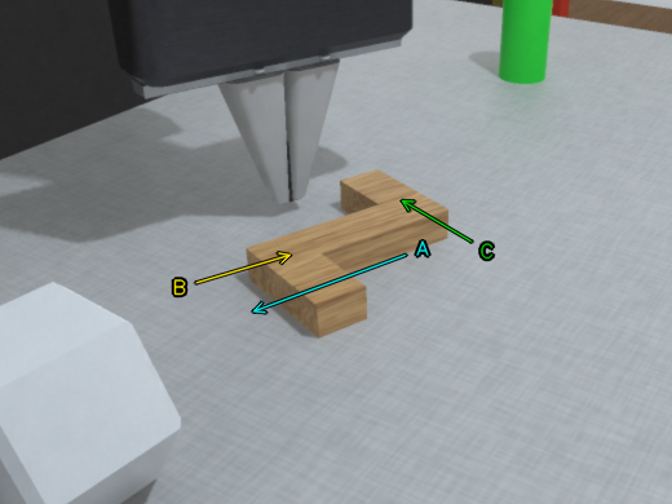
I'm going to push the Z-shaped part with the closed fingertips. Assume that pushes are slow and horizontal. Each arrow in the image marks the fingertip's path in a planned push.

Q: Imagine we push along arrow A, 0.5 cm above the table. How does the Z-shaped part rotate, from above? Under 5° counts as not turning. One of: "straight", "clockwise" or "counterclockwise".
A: clockwise
